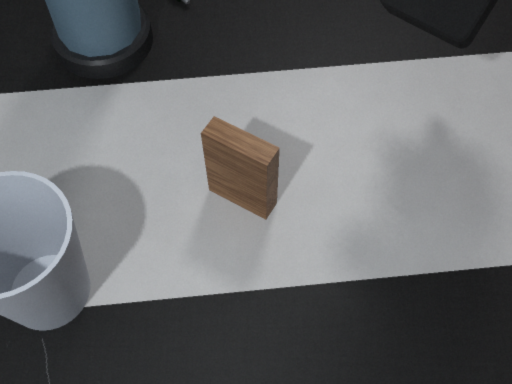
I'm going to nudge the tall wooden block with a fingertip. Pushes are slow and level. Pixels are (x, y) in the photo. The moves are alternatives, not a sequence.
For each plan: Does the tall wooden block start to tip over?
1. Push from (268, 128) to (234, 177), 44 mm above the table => Yes
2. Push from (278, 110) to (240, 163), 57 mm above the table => Yes
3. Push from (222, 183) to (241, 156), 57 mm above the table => Yes
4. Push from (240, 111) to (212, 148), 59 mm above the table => Yes
